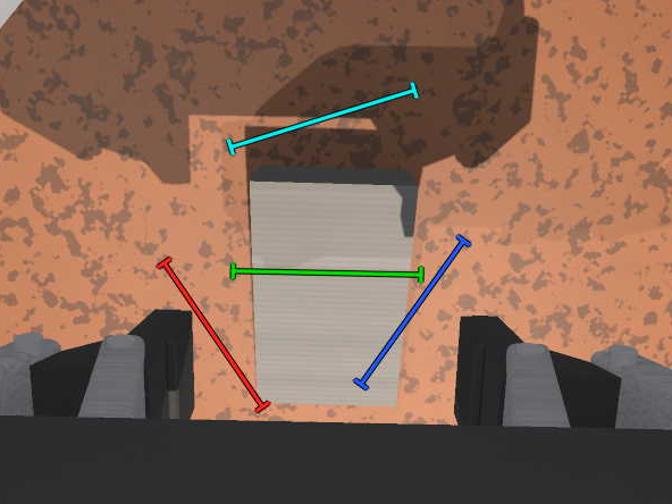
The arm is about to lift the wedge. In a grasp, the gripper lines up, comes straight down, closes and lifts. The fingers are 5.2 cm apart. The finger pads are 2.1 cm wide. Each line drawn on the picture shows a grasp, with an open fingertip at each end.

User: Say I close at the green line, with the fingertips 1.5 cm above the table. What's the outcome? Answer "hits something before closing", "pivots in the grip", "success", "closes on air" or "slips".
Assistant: success
